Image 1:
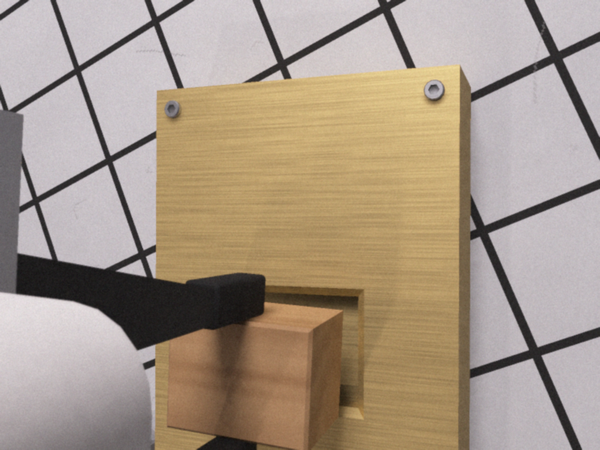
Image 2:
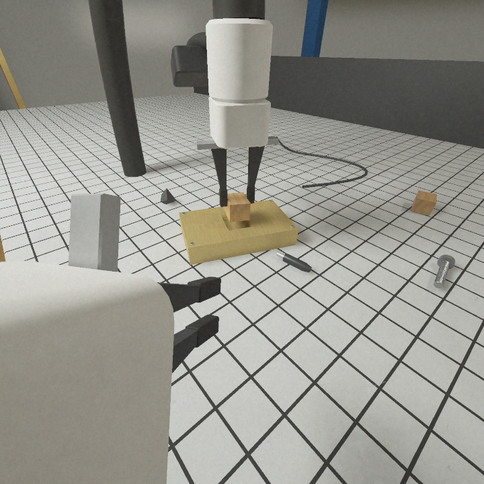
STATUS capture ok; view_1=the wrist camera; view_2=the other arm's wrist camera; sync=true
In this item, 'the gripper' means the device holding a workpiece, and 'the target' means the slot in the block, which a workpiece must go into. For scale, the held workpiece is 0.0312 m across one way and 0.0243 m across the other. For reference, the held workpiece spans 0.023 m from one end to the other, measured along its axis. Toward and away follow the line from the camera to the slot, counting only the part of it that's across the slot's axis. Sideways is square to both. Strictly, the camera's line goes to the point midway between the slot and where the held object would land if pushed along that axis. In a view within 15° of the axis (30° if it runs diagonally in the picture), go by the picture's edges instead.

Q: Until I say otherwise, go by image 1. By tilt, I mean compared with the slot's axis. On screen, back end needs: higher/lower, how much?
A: Higher, 3°
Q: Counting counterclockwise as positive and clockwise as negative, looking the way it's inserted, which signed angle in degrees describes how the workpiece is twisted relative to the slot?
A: -3°
